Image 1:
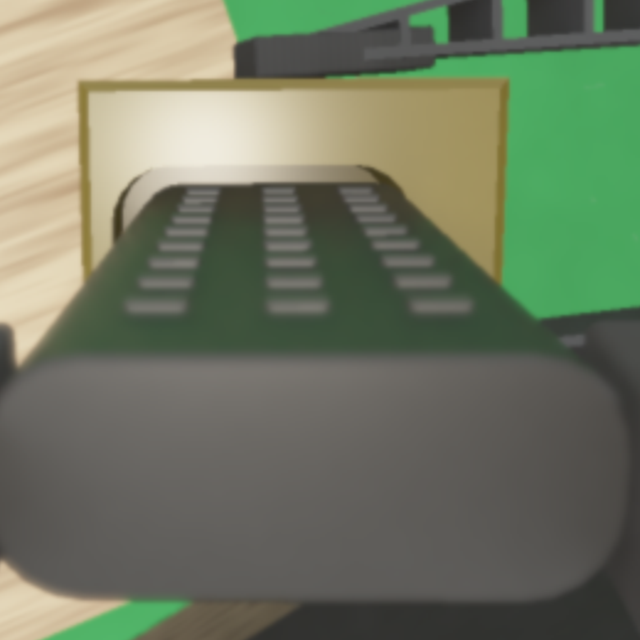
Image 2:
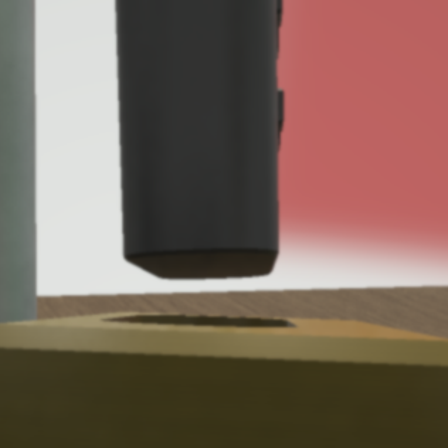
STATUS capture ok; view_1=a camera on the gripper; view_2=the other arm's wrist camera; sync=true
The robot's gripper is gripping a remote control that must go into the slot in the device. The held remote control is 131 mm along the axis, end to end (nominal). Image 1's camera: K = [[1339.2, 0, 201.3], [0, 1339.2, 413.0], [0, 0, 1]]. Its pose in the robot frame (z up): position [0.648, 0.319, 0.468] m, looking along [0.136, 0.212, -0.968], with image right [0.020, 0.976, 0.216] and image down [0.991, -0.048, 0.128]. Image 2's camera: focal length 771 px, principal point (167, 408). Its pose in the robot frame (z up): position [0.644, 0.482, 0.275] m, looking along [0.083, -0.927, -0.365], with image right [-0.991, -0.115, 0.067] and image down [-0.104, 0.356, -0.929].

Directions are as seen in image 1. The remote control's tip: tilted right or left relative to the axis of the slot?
right

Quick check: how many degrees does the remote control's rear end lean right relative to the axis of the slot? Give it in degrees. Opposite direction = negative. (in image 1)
-2

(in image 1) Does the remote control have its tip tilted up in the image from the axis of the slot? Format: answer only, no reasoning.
yes

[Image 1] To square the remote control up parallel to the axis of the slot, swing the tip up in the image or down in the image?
down

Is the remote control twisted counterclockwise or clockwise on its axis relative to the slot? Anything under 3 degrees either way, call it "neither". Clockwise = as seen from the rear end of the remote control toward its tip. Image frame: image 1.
neither
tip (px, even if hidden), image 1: (276, 237)
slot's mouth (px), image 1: (261, 236)
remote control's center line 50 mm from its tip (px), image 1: (282, 288)
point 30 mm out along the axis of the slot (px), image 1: (269, 249)
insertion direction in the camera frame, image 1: [0.01, -0.19, 0.98]
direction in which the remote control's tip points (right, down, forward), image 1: [0.04, -0.26, 0.97]
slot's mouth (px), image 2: (206, 319)
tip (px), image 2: (208, 269)
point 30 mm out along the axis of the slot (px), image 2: (215, 92)
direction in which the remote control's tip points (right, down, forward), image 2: [0.03, 0.99, 0.10]
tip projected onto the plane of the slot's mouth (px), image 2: (206, 320)
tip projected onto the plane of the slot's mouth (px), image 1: (275, 235)
